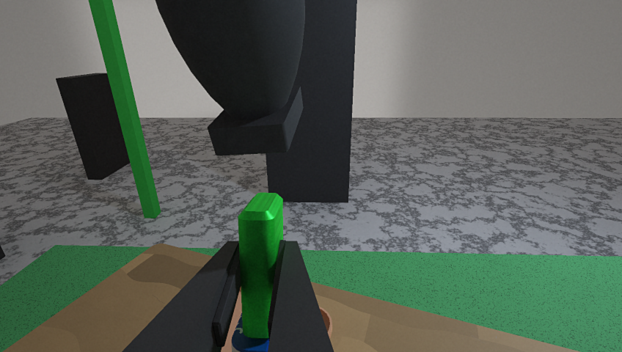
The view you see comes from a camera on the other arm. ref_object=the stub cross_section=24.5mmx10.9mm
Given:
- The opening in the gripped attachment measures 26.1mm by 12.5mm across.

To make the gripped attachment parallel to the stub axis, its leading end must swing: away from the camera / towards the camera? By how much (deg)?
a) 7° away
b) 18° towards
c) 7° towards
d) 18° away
b

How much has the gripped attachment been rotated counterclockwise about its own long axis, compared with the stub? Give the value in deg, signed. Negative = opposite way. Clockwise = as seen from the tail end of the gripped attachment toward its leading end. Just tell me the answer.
-5

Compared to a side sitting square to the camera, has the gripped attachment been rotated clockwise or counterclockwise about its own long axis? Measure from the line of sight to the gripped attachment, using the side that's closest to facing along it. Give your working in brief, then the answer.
Across its leading end, its midline runs from x=233, y=130 to x=297, y=126
Square to the camera, that would run from x=231, y=134 to x=297, y=122
So it's rolled about 17° clockwise
Final answer: clockwise

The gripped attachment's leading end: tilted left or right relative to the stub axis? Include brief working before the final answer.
Leading end at x=264, y=128
30 mm back along its center line: x=243, y=24
If it were straight, that would be at x=262, y=26
The difference has a component of 18.6 px left
At about 3.63 px/mm, that's 18.6 / 3.63 = 5.1 mm
Its tail end leans asin(5.1 / 30) = 10° that way, so its leading end points right
Final answer: right

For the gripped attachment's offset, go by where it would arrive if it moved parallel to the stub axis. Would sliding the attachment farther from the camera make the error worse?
Yes

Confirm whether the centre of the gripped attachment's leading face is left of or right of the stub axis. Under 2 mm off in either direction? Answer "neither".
neither

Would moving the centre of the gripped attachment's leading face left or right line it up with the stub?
left

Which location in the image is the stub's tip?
x=262, y=201

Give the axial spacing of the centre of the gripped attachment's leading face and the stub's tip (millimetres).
22.7

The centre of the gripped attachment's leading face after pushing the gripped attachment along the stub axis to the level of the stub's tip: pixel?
x=266, y=197
